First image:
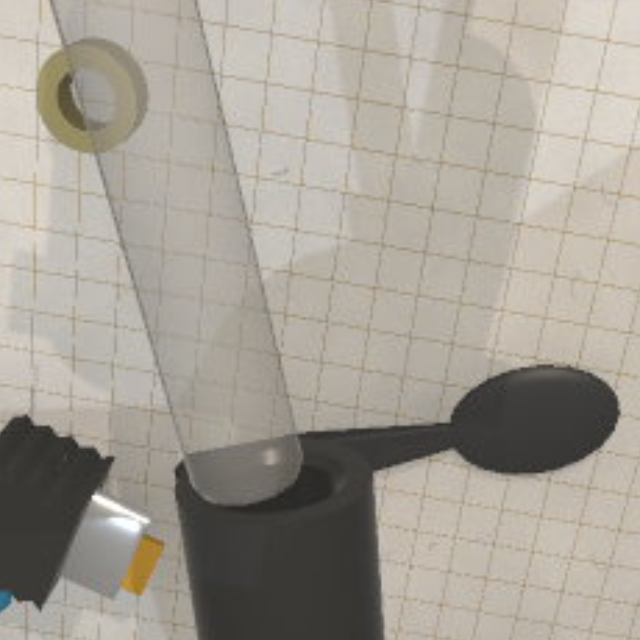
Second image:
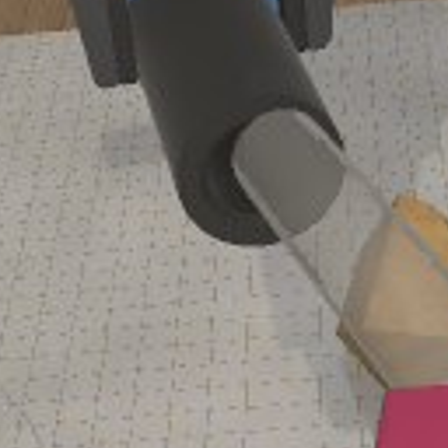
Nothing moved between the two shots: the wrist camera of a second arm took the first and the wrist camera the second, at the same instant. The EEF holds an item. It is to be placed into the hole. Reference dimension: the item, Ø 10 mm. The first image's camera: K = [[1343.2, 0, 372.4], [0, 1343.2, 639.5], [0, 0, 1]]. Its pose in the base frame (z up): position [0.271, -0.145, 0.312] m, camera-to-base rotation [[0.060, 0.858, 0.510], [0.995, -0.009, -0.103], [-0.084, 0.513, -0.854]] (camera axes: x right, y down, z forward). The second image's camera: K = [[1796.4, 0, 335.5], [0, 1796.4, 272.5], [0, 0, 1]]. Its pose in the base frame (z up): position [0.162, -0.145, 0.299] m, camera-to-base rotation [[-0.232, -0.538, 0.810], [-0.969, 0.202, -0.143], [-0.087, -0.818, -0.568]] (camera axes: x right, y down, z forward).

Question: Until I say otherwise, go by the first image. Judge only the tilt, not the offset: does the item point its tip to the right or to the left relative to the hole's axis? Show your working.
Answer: Tip at (249,477)
30 mm back along its center line: (158,131)
If it were straight, that would be at (204,116)
The difference has a component of 46.7 px to the left
At about 13.46 px/mm, that's 46.7 / 13.46 = 3.5 mm
Its back end leans asin(3.5 / 30) = 7° that way, so its tip points to the right
Answer: right
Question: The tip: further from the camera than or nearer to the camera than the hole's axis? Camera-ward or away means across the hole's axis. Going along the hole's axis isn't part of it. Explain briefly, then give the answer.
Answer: The first image: tip at (249,477), hole at (274,479)
The second image: tip at (277,152), hole at (261,172)
Let g be the gap along the axis, d the offset away from the first image's camera, and s the offset to the right in the first image
s ≈ -2.2 mm
In the first image it looks 0.4 mm out along the axis: 0.9 g + 0.43 d = 0.4
In the second image it looks -1.2 mm out along the axis: 0.5 g + 0.86 d - 0.02 s = -1.2
Solving: g = 1.6 mm, d = -2.4 mm
Answer: nearer
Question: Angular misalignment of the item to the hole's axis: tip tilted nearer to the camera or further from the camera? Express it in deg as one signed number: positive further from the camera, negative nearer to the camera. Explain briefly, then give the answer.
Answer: If it were straight, the item would be seen about 65° from end-on
It's seen about 61° from end-on
Its back end leans 65 - 61 = 4° nearer to the camera, so its tip points further from the camera
Answer: 4
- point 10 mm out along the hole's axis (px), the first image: (262,373)
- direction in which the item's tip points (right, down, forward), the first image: [0.17, 0.78, 0.61]
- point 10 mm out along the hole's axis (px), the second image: (281,219)
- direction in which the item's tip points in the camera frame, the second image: [-0.31, -0.40, 0.86]
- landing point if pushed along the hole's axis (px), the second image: (274,145)
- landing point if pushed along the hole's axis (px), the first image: (251,493)
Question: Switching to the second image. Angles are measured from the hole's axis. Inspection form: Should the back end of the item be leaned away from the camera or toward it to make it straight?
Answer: The back end should be leaned 4° away from the camera.
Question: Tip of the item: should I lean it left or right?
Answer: Right.
